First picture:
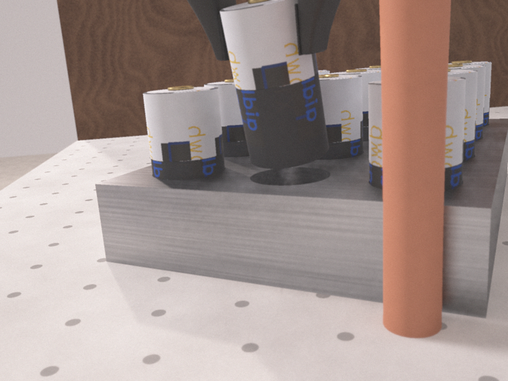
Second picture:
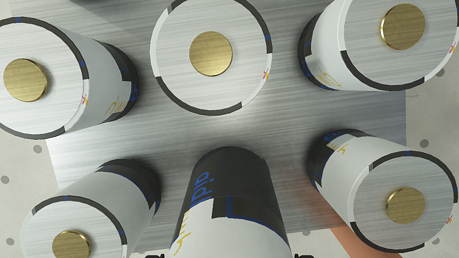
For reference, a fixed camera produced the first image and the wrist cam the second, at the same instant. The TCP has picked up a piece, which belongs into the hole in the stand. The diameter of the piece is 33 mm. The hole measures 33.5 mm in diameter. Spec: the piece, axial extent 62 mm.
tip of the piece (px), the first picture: (289, 154)
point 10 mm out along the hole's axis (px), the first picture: (288, 152)
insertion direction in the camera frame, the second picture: [0.00, -0.17, 0.99]
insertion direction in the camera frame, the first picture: [0.07, 0.97, 0.24]
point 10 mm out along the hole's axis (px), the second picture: (234, 188)
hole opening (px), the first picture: (290, 175)
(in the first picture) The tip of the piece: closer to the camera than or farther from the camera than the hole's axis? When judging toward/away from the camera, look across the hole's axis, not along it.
farther
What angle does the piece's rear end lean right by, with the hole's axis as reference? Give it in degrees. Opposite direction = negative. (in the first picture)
-6
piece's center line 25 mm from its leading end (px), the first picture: (279, 95)
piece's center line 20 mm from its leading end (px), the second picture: (230, 214)
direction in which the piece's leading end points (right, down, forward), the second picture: [0.01, -0.36, 0.93]
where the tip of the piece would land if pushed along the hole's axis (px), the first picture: (290, 174)
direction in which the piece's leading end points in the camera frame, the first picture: [0.19, 0.90, 0.39]
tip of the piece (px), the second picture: (230, 181)
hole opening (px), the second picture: (233, 179)
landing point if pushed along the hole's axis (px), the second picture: (230, 174)
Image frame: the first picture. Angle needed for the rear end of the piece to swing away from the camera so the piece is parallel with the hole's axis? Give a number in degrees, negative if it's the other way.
9
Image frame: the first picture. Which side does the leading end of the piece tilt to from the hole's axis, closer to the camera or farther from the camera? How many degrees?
9 deg farther
